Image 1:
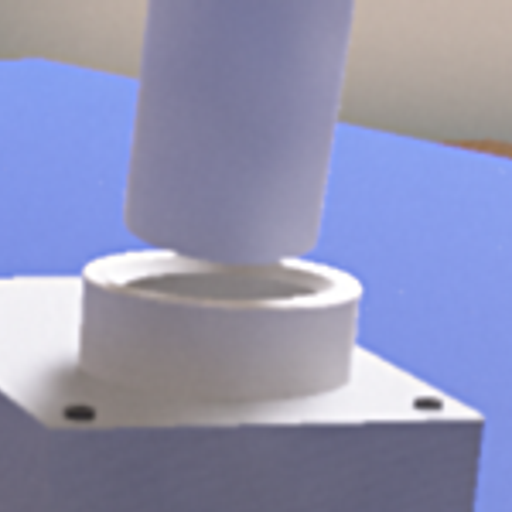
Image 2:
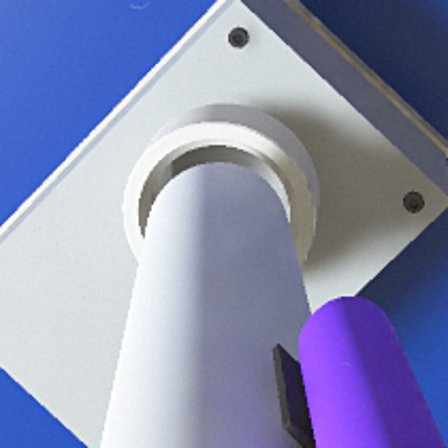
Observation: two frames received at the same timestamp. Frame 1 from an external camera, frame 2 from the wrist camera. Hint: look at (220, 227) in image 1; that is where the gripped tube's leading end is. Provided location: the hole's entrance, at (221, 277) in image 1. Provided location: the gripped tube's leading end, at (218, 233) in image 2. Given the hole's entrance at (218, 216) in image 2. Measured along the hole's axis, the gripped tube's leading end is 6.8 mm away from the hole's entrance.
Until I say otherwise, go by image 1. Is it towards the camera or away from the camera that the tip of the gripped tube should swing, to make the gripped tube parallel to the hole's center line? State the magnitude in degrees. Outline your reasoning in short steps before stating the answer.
If it were straight, the gripped tube would be seen about 80° from end-on
It's seen about 70° from end-on
Its rear end leans 80 - 70 = 10° towards the camera, so its tip points away from the camera
So: Towards, 10 deg

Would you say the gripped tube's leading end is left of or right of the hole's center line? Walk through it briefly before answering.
Tip at (220, 227), hole at (221, 277)
Gap along the axis ≈ 6.8 mm
Pushed straight in, it lands at (216, 278)
Its miss has a component of 5.0 px left
Scale that way ≈ 7.51 px/mm
Offset = 5.0 / 7.51 = 0.7 mm
So: Left

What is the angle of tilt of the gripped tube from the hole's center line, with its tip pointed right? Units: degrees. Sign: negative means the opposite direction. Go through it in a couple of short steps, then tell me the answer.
Tip at (220, 227)
20 mm back along its center line: (240, 79)
If it were straight, that would be at (232, 72)
The difference has a component of 8.9 px right
At about 7.75 px/mm, that's 8.9 / 7.75 = 1.1 mm
Its rear end leans asin(1.1 / 20) = 3° that way, so its tip points left
So: -3
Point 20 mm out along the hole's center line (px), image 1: (233, 125)
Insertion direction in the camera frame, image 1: [-0.04, 0.93, 0.38]
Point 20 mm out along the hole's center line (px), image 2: (202, 262)
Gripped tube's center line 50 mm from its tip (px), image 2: (220, 332)
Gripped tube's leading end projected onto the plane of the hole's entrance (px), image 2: (223, 218)

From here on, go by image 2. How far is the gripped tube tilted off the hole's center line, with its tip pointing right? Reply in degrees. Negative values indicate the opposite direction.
-5

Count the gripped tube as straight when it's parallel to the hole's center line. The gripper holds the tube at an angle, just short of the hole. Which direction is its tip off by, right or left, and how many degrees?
Left, 5 degrees
